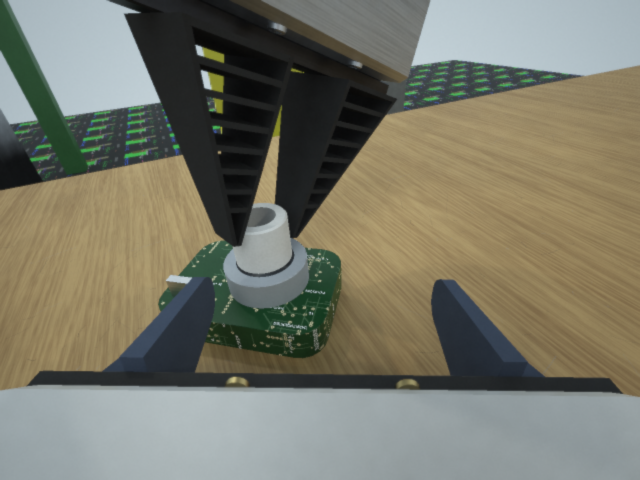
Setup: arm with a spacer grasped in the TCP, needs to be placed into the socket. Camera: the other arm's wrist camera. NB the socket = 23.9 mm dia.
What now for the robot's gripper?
It's lined up and straight, so slide it straight in.
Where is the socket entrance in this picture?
(265, 257)
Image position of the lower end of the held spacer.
(264, 255)
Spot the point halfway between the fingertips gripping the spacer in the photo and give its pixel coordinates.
(258, 235)
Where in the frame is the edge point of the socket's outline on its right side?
(293, 252)
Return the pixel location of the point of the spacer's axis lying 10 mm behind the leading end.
(260, 235)
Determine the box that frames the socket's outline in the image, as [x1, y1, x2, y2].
[236, 241, 294, 277]
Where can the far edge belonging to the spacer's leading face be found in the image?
(261, 240)
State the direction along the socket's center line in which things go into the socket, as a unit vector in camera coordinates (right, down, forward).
[0.06, 0.82, 0.57]
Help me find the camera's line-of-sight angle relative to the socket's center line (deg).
53
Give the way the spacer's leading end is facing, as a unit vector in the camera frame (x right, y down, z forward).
[0.06, 0.82, 0.57]
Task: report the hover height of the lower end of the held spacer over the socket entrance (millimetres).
1.1
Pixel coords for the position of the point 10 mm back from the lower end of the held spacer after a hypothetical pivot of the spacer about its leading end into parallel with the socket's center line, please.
(260, 235)
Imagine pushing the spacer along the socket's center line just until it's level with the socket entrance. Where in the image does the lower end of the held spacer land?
(264, 257)
